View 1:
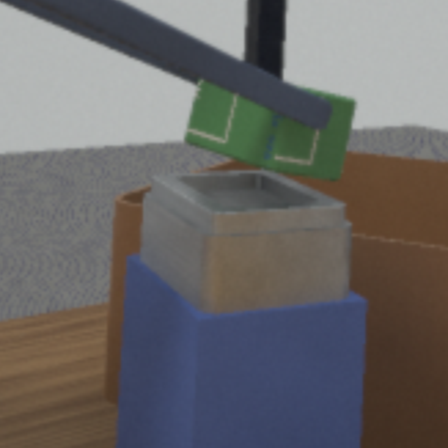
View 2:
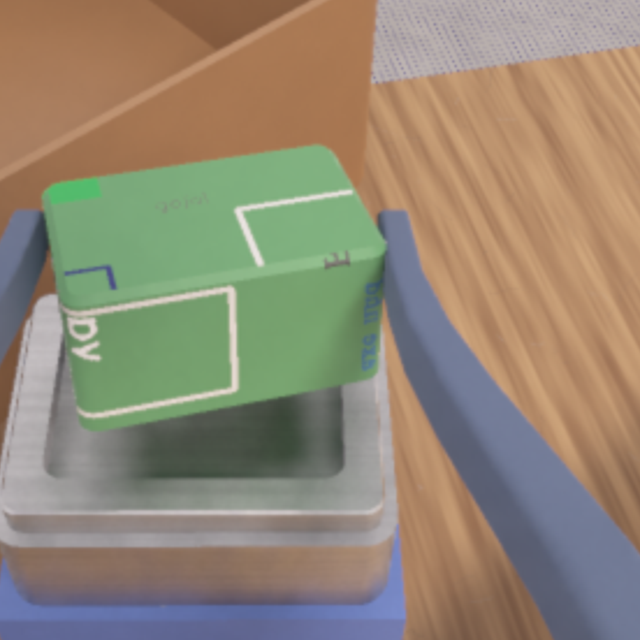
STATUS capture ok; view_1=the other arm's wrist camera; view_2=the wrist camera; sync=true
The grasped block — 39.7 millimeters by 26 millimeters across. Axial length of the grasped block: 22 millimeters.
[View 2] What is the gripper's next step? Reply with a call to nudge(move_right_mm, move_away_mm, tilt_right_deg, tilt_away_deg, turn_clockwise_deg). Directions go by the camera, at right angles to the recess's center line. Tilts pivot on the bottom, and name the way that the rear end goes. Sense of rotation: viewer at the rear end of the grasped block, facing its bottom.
nudge(-2.9, -2.6, -1, -12, 15)

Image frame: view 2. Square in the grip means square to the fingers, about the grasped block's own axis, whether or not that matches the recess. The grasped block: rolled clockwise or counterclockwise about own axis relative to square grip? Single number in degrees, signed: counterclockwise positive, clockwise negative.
15
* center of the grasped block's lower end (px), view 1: (259, 161)
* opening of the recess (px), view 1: (244, 188)
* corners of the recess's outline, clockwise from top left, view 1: (172, 176), (259, 172), (322, 201), (225, 207)
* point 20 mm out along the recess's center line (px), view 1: (248, 114)
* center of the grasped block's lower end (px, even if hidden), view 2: (215, 345)
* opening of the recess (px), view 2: (197, 394)
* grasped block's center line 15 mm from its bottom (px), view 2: (210, 258)
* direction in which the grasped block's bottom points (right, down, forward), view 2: [0.01, 0.81, 0.59]
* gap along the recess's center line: 0.76 cm
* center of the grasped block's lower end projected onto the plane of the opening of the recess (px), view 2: (217, 377)
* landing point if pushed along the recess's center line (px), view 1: (258, 190)

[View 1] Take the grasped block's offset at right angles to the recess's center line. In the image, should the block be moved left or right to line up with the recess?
Left

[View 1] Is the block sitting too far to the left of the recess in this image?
No
